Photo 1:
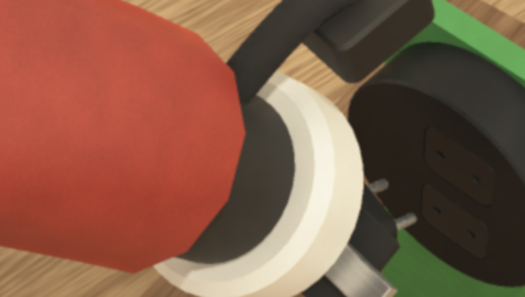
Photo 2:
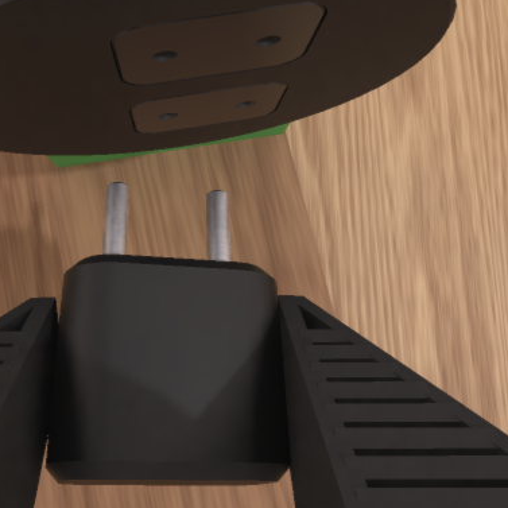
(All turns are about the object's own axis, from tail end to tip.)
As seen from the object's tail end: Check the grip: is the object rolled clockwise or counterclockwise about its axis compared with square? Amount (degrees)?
11.9° clockwise
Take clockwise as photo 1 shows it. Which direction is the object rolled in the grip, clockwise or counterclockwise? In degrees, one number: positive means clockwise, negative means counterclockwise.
11.9
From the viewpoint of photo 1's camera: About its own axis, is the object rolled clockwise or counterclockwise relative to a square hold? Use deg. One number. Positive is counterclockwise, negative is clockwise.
-11.9
